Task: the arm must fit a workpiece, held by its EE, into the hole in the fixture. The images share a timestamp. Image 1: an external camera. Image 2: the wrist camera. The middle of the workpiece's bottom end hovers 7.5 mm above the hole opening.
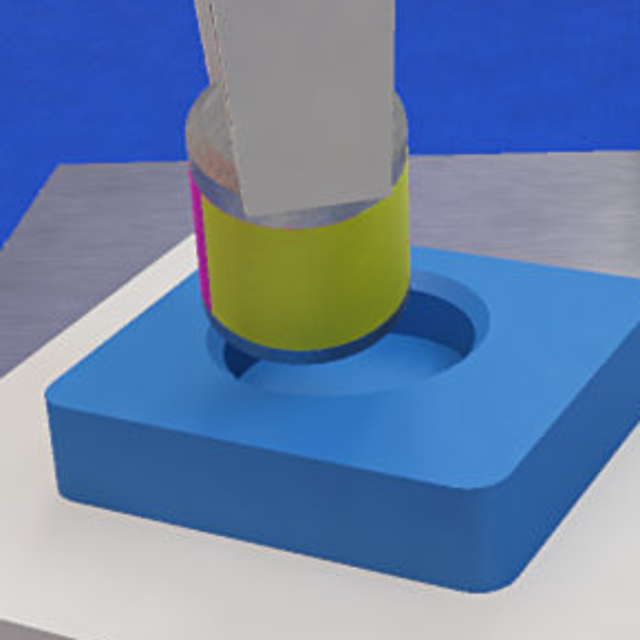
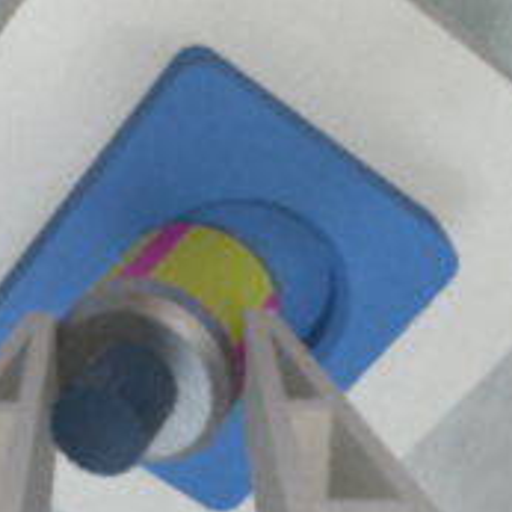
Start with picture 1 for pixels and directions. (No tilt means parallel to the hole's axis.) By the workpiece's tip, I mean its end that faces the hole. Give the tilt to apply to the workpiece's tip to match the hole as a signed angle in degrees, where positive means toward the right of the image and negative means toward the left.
+1.9°
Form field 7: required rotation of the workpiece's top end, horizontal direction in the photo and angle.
Left, 1.9°
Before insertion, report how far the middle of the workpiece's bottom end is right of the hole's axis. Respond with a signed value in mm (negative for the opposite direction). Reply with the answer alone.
-4.7
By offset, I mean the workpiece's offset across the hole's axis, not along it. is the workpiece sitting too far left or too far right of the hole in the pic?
too far left
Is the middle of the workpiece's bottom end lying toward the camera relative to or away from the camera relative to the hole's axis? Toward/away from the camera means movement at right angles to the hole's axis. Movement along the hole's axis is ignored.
toward
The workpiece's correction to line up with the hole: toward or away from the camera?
Away
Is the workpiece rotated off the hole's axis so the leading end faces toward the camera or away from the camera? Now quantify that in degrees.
away, 20.6 degrees
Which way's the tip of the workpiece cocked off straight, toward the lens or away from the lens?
Away
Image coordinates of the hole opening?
(347, 326)
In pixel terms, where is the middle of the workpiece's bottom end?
(306, 297)
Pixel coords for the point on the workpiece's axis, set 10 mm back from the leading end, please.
(302, 238)
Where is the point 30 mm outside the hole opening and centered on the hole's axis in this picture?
(325, 102)
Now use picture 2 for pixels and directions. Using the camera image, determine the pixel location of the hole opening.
(237, 303)
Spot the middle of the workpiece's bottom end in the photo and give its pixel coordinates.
(203, 293)
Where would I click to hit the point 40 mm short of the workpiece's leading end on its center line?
(102, 424)
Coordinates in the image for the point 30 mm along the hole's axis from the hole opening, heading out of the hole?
(254, 400)
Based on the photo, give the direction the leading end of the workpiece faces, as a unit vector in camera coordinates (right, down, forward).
[0.36, -0.39, 0.85]
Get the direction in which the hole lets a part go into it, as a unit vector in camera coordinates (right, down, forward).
[0.01, -0.42, 0.91]
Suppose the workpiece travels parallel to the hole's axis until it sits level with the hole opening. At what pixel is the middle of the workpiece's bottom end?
(201, 273)
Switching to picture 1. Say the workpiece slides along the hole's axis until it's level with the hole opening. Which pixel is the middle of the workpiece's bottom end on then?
(311, 353)
